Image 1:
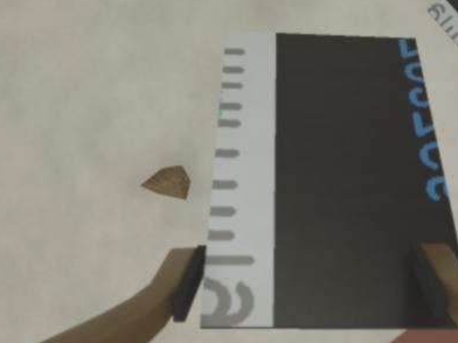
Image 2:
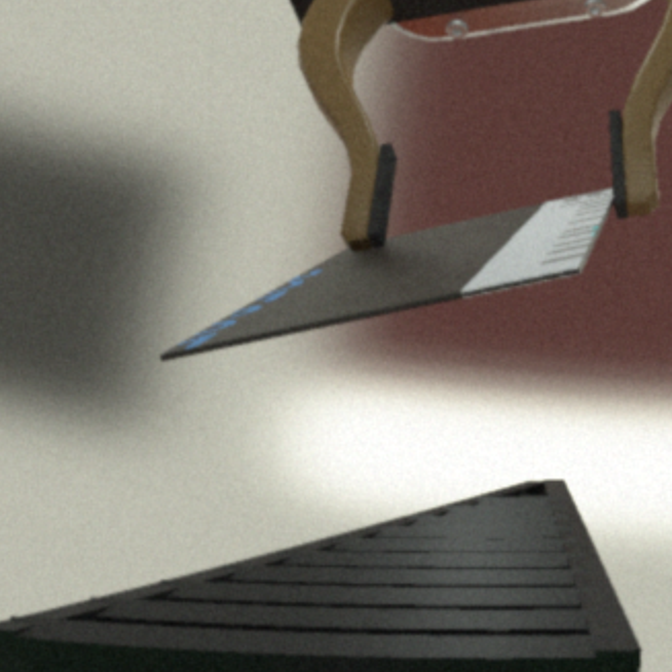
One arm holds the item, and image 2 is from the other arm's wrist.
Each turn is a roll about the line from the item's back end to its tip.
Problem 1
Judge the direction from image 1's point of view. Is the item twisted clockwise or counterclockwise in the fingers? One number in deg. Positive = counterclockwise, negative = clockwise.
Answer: -5

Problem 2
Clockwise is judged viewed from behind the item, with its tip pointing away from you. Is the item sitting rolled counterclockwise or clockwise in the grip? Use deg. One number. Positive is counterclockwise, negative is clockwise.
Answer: -5

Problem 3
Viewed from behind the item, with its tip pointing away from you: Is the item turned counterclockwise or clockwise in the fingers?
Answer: Clockwise

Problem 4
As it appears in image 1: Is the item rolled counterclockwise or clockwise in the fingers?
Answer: Clockwise
